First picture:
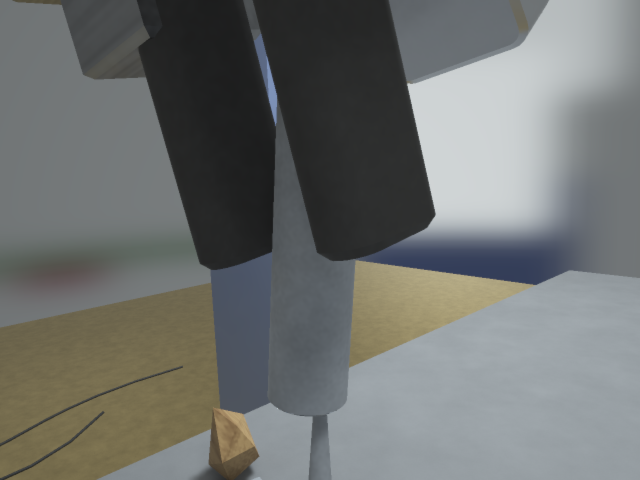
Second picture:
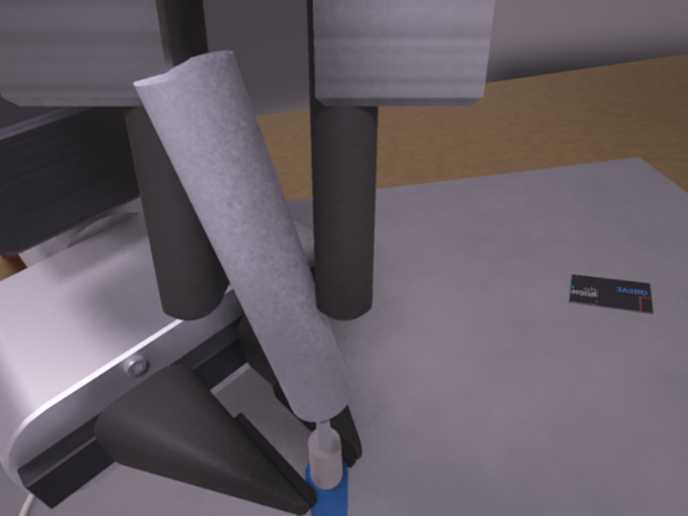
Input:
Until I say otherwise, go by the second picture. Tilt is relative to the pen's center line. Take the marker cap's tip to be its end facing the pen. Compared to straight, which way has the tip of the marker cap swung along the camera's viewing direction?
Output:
Toward the camera

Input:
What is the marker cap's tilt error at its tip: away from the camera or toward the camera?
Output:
The tip is off by 11° toward the camera.

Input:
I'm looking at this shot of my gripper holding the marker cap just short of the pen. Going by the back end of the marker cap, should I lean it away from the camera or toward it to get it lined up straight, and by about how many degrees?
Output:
Toward the camera, 11°

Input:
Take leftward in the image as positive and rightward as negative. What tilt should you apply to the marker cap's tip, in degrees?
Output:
13°

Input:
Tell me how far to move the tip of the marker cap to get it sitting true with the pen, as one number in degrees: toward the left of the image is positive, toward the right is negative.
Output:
13°

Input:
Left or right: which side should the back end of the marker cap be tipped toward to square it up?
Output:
Right

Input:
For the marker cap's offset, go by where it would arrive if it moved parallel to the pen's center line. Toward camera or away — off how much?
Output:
3 mm away from the camera.

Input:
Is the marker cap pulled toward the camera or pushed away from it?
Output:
pushed
